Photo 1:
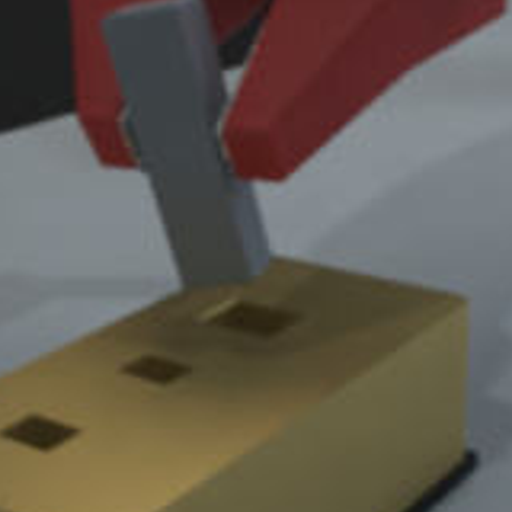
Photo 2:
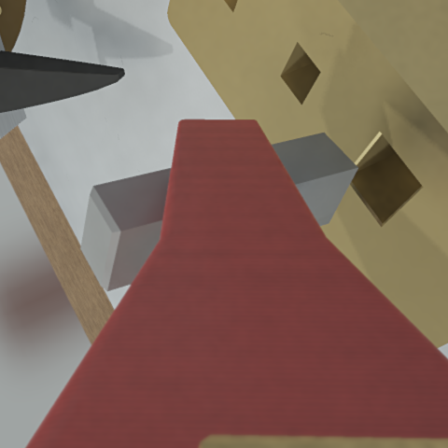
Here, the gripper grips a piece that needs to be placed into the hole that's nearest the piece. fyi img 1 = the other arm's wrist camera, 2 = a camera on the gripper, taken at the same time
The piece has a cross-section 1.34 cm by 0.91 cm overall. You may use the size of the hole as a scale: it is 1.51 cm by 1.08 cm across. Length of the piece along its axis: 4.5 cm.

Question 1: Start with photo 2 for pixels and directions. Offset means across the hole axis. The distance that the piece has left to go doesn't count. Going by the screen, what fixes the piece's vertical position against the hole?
Bring it lower
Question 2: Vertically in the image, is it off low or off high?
High
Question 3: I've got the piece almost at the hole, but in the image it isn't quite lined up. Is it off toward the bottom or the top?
top
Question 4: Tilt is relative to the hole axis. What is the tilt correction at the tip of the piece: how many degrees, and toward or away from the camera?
8.8° toward the camera
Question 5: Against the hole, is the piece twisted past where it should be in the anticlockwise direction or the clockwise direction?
anticlockwise
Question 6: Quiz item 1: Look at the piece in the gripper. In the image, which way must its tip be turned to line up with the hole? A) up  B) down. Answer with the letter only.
A
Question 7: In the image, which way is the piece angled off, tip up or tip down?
Tip down
